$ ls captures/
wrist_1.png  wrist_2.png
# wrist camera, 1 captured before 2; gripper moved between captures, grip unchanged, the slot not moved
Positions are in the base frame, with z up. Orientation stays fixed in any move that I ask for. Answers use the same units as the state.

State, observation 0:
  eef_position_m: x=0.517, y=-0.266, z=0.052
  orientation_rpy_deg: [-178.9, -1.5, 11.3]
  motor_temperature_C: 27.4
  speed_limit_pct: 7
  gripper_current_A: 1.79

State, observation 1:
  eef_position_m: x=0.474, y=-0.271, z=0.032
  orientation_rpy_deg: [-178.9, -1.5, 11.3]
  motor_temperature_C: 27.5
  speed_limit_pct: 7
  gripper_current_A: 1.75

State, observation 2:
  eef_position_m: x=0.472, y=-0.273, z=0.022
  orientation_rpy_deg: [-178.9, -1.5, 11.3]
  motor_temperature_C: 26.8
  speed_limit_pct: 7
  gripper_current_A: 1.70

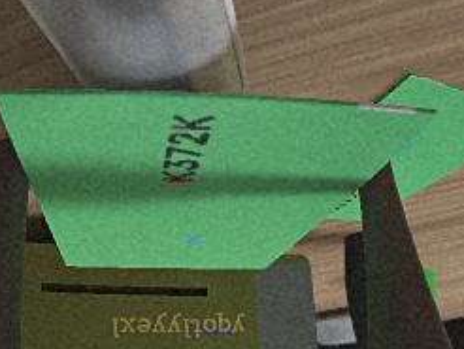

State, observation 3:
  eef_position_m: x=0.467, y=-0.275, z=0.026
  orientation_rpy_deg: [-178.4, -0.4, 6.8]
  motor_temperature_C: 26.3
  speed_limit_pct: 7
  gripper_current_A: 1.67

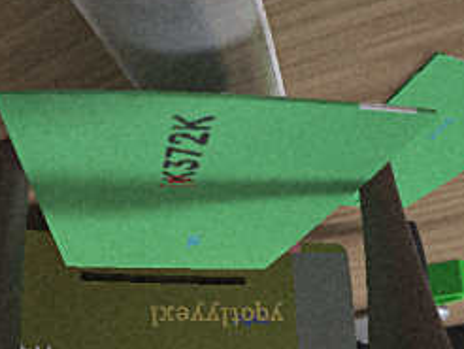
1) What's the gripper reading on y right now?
-0.275 m
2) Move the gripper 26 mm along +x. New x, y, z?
x=0.493, y=-0.275, z=0.026
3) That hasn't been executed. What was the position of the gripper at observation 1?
x=0.474, y=-0.271, z=0.032
